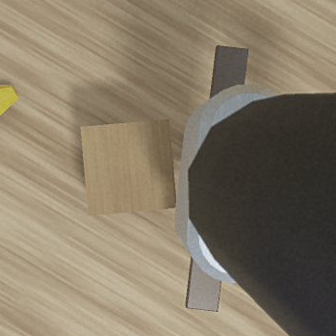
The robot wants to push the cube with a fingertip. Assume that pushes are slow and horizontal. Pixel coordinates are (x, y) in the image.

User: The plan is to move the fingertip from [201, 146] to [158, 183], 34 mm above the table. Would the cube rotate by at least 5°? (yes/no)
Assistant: yes
